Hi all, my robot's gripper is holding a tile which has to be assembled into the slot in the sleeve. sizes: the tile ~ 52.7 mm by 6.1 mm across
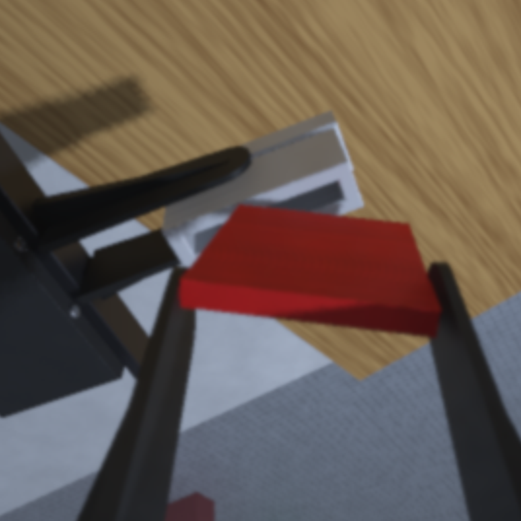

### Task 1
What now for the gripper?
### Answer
Swing the tile's tail end 9° right and 20° to the far side, pivoting on its leading end. Turn it 25° counterclockwise, as seen from its tail end. Move the tile 18.1 mm left and 3.6 mm to the far side. Then guide it straight in.
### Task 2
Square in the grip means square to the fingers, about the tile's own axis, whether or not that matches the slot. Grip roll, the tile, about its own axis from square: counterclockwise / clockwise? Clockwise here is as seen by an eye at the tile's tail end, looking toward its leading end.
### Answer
Clockwise
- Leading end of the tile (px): (322, 222)
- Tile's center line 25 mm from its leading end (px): (318, 248)
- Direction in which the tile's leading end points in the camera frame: [0.08, -0.24, 0.97]
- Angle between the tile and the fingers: 23°
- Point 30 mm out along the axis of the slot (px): (271, 276)
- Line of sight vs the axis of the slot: 33°
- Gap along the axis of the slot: 13.9 mm
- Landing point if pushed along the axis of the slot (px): (316, 199)
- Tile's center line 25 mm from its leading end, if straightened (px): (336, 273)
